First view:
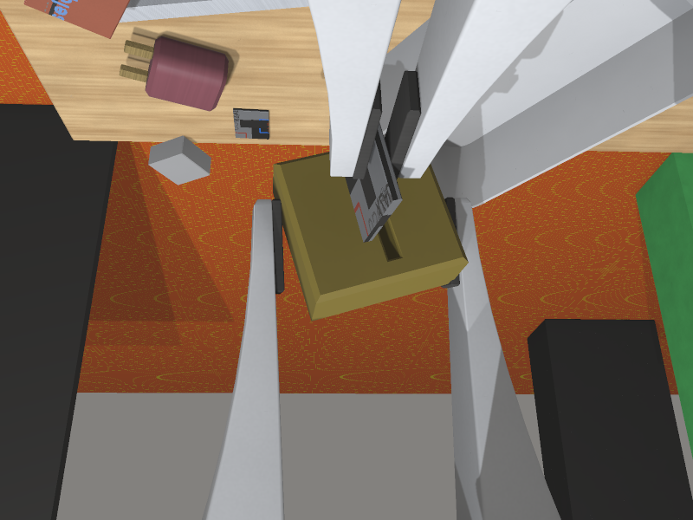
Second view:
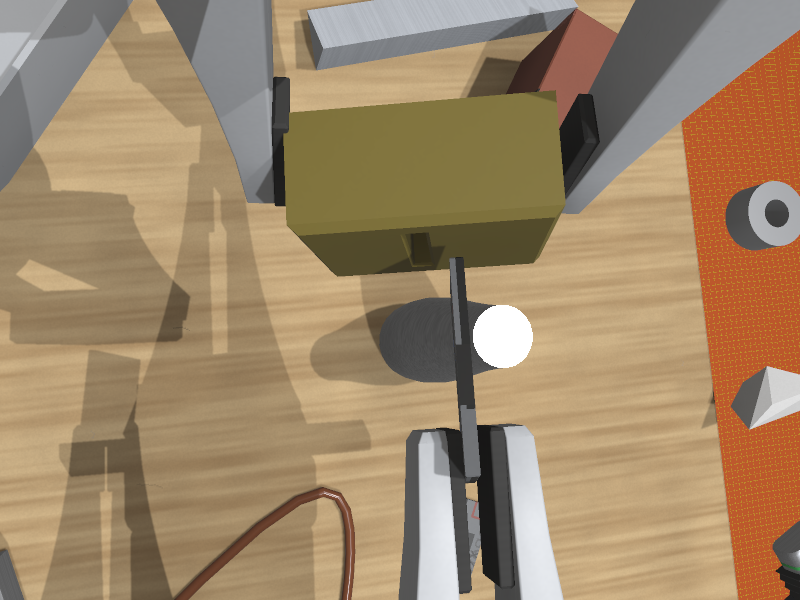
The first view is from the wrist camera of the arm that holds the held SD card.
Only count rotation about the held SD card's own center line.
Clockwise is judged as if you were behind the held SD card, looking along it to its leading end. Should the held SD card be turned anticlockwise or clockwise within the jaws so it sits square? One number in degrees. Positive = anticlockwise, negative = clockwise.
-14.4
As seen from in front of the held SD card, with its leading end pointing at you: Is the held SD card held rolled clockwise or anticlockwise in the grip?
Clockwise
